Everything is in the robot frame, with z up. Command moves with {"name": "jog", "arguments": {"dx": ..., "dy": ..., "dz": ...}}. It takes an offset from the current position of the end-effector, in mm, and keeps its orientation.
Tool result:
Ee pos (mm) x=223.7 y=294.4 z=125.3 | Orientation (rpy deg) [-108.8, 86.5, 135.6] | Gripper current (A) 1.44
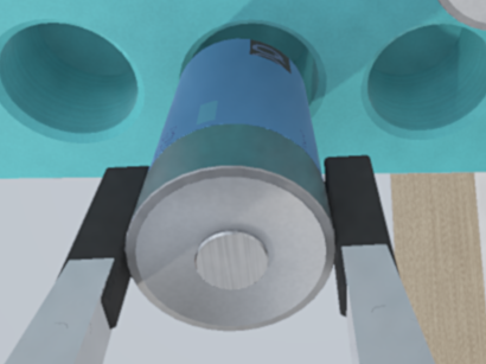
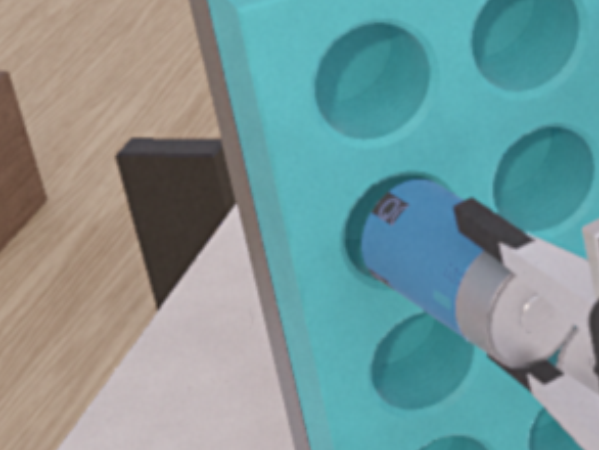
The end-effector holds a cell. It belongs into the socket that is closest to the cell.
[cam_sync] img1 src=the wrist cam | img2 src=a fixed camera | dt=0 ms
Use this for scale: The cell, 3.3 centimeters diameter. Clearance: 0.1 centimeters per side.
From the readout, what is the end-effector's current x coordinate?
223.7
